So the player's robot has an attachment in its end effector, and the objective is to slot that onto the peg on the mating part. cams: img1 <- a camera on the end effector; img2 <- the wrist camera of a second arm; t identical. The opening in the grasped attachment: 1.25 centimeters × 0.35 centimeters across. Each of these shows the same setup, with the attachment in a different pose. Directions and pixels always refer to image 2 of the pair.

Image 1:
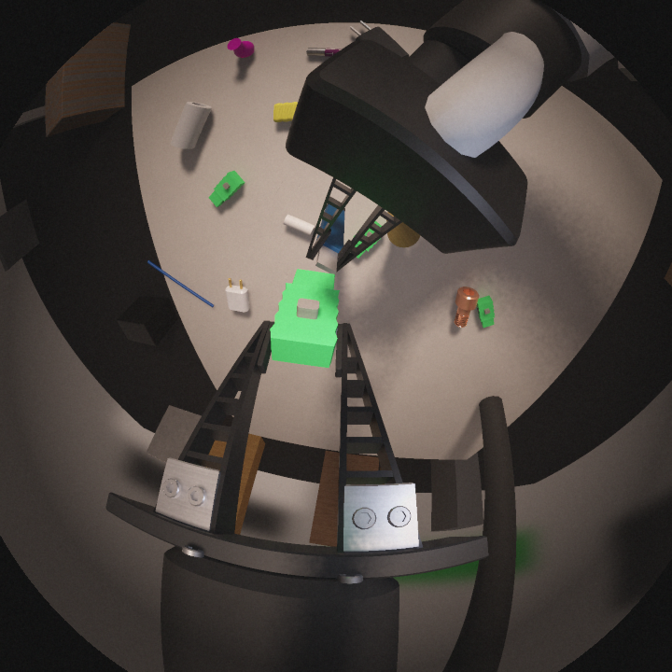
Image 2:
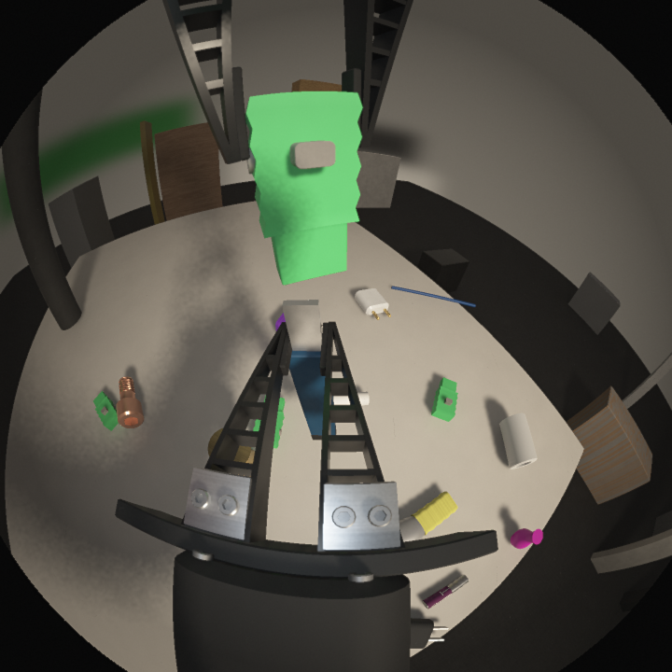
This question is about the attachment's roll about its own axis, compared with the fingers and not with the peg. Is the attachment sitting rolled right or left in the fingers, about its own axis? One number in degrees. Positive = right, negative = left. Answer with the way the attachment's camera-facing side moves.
-9
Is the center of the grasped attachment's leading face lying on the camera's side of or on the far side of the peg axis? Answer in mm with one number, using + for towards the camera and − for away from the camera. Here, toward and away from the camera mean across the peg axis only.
-1.9
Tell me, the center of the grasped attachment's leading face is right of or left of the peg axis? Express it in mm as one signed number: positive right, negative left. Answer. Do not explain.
+4.5
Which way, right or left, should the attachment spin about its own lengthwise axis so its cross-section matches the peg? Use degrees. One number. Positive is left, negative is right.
+22
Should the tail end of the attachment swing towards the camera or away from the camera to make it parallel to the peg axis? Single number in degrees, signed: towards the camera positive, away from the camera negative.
0
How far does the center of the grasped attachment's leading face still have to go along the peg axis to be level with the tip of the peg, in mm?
10.6 mm

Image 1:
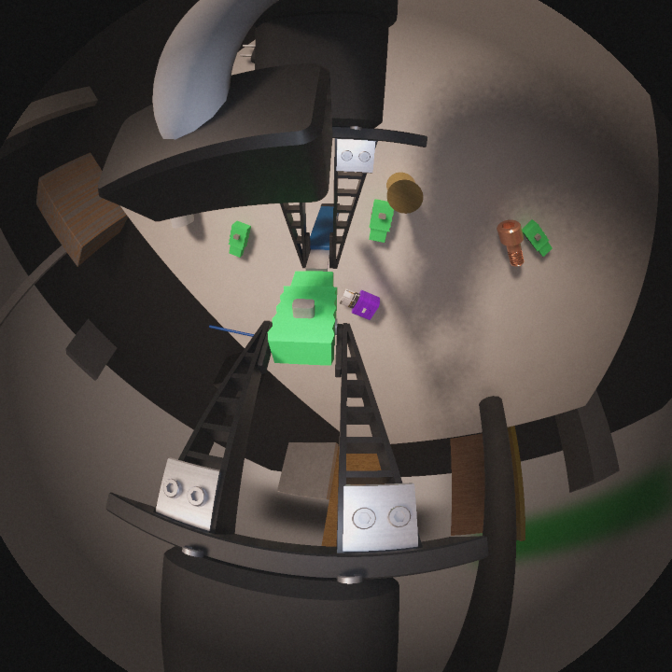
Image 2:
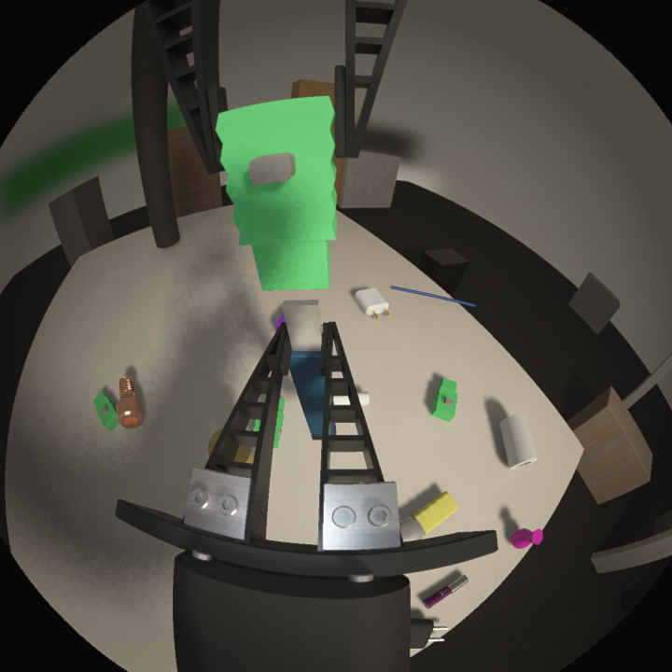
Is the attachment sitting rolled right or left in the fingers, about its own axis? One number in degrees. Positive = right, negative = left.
0
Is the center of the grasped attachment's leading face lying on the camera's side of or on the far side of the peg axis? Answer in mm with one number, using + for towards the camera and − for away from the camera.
0.0
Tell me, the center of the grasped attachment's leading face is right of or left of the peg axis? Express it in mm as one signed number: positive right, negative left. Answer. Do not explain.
0.0
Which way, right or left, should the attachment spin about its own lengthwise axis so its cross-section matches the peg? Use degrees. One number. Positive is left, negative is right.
0
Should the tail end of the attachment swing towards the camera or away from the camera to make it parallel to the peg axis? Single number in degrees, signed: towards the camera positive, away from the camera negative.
0
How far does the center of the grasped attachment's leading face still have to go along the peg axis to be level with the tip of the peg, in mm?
8.8 mm

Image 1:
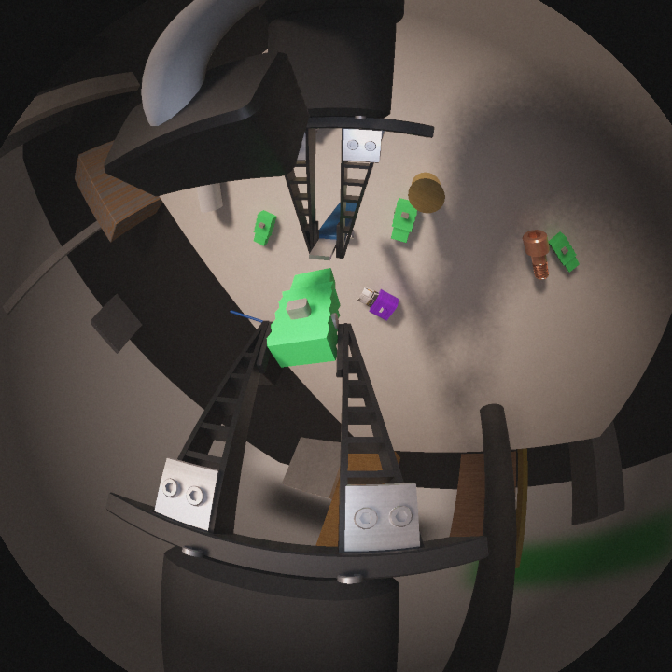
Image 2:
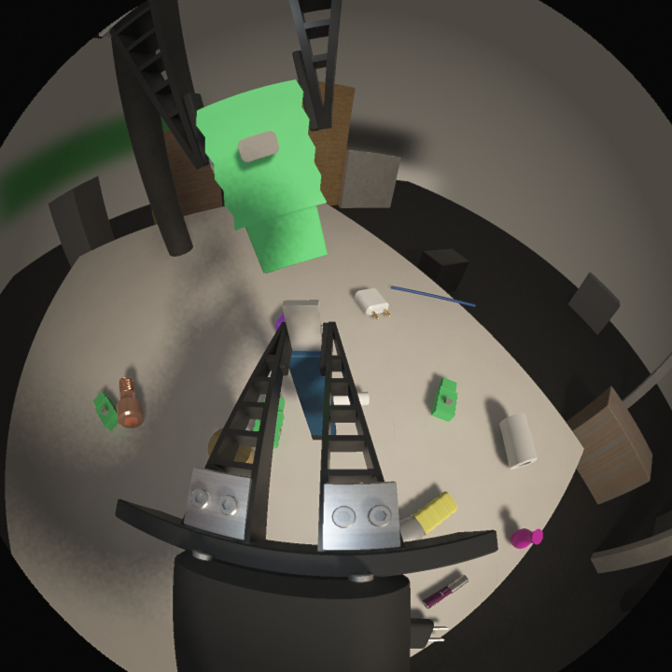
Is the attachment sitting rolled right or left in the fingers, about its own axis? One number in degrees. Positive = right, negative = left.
+15
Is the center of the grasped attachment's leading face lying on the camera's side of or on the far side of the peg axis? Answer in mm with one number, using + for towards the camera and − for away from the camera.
-5.5
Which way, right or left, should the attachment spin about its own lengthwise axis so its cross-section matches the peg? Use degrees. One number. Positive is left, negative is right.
+15
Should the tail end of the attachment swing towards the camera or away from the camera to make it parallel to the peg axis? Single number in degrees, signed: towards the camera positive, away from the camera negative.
+2
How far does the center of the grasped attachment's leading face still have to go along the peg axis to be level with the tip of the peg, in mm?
13.6 mm

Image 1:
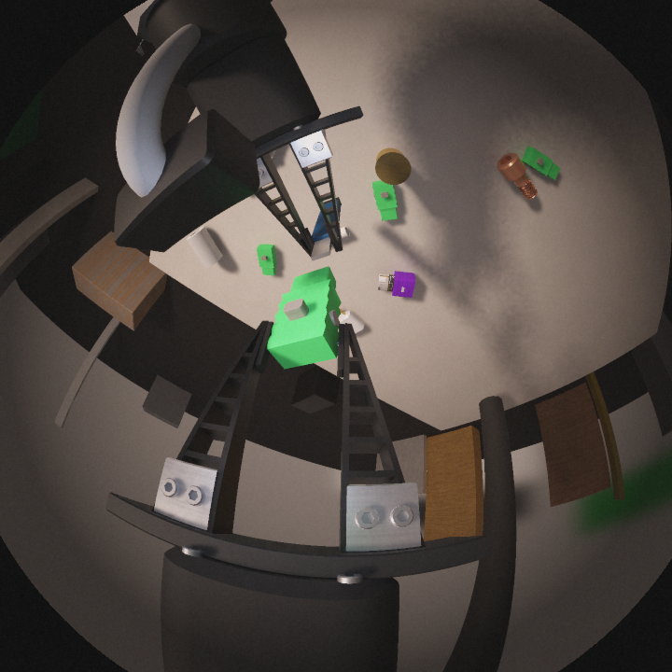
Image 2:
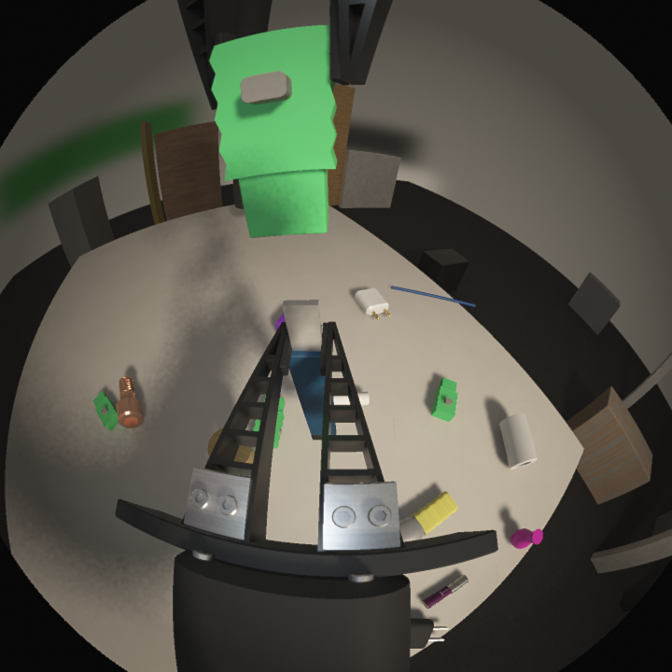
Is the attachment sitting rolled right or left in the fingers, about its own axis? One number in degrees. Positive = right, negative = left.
+22
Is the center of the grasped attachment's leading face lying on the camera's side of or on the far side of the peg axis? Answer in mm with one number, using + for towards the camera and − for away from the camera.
+0.2
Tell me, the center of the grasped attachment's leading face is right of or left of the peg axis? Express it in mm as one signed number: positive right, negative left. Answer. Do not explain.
+0.1
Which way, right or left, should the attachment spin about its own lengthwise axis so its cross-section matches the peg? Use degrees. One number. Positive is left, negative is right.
0
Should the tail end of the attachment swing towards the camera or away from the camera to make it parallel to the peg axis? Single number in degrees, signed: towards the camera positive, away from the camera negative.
0
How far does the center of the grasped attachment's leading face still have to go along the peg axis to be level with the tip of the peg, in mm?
25.5 mm
